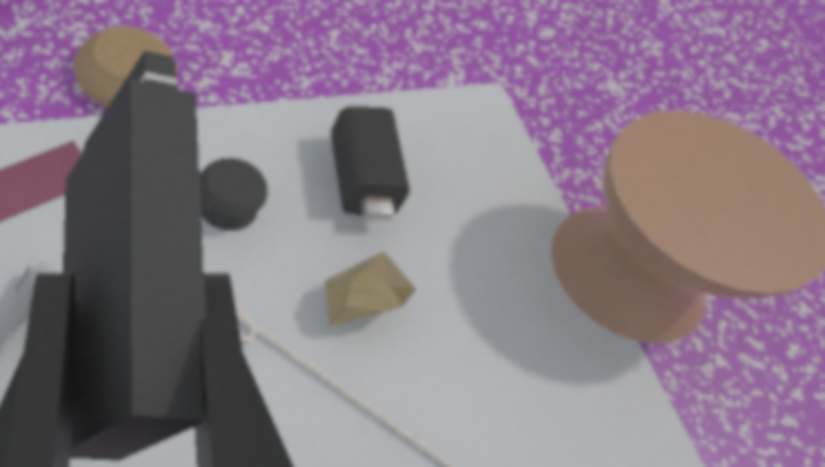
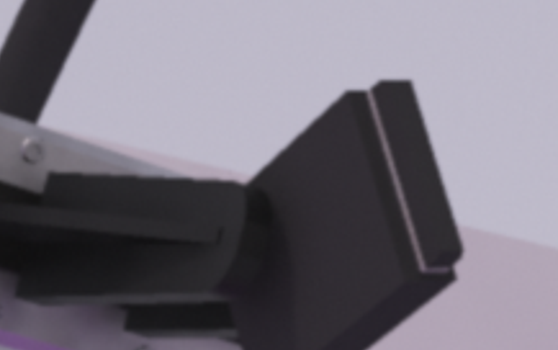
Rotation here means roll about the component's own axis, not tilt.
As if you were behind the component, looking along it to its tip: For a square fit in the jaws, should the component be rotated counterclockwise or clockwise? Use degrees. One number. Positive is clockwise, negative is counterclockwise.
-20
